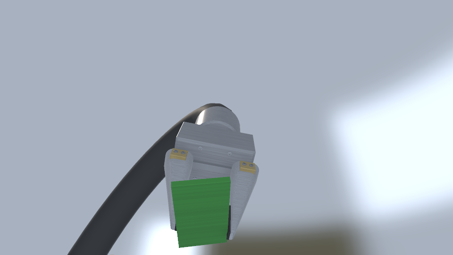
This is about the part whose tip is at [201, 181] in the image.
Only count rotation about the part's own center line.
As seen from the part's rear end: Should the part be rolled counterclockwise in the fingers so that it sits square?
Yes

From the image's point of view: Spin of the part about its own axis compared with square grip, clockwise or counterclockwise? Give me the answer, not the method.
Counterclockwise
